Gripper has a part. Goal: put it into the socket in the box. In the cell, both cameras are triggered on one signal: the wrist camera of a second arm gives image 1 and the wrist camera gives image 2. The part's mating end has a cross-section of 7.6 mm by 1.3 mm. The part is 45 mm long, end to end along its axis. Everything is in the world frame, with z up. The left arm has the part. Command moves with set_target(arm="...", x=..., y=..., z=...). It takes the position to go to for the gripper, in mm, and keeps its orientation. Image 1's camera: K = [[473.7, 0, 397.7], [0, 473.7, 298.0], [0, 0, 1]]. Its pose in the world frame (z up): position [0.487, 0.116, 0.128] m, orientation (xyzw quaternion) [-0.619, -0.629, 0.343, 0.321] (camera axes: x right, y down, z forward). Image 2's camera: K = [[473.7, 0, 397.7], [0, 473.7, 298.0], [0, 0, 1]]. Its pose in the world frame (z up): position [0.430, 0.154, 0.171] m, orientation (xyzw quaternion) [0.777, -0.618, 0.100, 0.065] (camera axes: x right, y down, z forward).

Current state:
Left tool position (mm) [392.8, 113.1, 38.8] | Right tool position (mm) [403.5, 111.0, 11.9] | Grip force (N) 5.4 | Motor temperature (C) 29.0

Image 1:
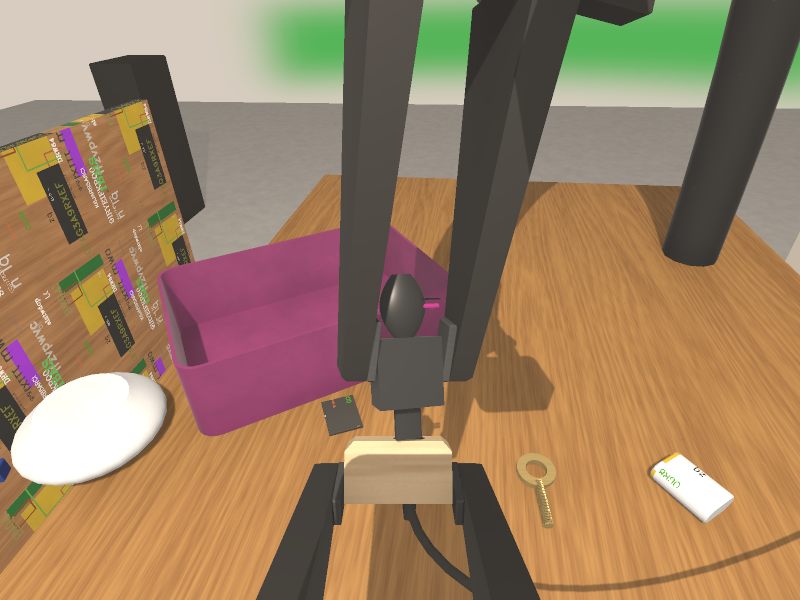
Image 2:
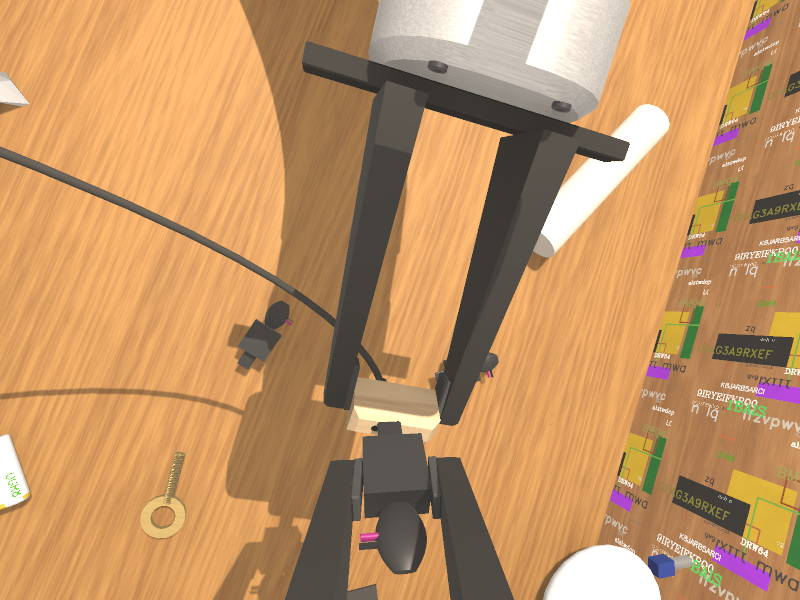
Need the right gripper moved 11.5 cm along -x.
set_target(arm="right", x=288.5, y=111.0, z=11.9)
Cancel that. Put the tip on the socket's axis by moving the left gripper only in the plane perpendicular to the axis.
set_target(arm="left", x=389.3, y=113.2, z=36.1)
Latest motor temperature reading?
29.0 C
